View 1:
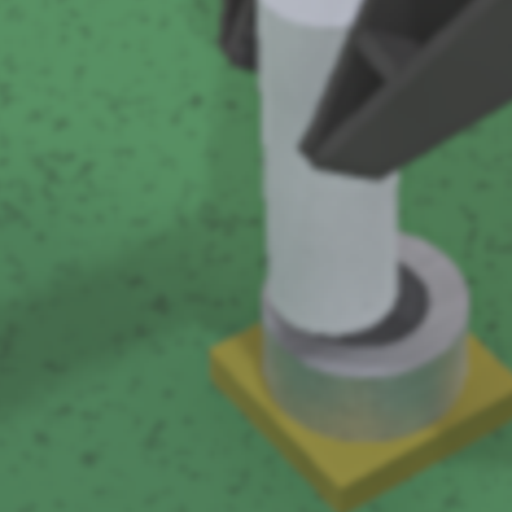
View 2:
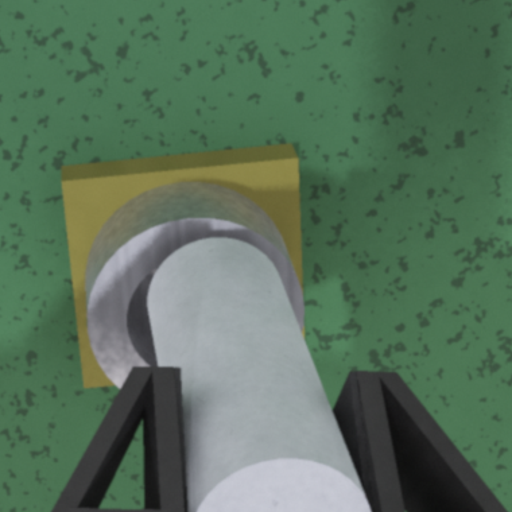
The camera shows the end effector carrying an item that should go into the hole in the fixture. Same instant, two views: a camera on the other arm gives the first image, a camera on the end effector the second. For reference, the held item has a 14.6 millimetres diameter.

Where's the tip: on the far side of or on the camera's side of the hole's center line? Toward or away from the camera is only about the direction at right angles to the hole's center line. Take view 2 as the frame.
camera's side
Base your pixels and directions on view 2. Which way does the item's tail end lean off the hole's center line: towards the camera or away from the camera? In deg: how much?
away, 1.2°
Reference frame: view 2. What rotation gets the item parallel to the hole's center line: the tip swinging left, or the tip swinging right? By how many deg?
right, 1.0°
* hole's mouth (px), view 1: (365, 300)
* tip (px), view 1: (332, 289)
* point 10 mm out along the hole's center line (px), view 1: (364, 239)
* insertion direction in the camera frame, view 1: [-0.02, 0.64, 0.77]
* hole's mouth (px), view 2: (195, 319)
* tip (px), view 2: (215, 299)
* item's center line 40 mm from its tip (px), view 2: (274, 510)
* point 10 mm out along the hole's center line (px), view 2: (203, 360)
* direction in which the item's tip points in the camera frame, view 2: [0.00, -0.43, 0.90]
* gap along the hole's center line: 2 mm
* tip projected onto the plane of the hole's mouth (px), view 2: (213, 292)
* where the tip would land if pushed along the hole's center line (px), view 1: (333, 301)
